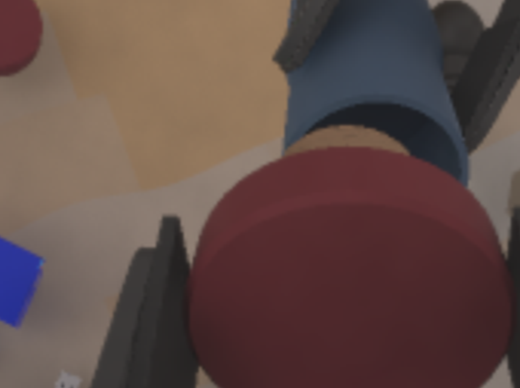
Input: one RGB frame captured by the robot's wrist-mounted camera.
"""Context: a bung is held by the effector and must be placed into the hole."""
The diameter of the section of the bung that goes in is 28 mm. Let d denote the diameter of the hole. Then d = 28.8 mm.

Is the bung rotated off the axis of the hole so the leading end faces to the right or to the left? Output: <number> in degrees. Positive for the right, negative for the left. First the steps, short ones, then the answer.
Leading end at (346, 191)
30 mm back along its center line: (349, 310)
If it were straight, that would be at (352, 318)
The difference has a component of 1.4 px to the left
At about 8.37 px/mm, that's 1.4 / 8.37 = 0.2 mm
Its back end leans asin(0.2 / 30) = 0° that way
Answer: 0

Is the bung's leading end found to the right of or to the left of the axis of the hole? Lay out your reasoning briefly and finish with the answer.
Leading end at (346, 191), hole at (375, 177)
Gap along the axis ≈ 10.7 mm
Pushed straight in, it lands at (345, 157)
Its miss has a component of 28.6 px to the left
Scale that way ≈ 6.06 px/mm
Offset = 28.6 / 6.06 = 4.7 mm
Answer: Left

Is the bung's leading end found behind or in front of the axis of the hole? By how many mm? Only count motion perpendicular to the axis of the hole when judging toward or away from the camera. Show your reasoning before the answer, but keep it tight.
Leading end at (346, 191), hole at (375, 177)
Gap along the axis ≈ 10.7 mm
Pushed straight in, it lands at (345, 157)
Its miss has a component of 21.5 px toward the viewer
Scale that way ≈ 5.03 px/mm
Offset = 21.5 / 5.03 = 4.3 mm
Answer: 4.3 mm in front

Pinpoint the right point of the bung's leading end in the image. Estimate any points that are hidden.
(422, 186)

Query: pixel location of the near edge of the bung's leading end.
(341, 125)

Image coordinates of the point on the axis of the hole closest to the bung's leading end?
(379, 212)
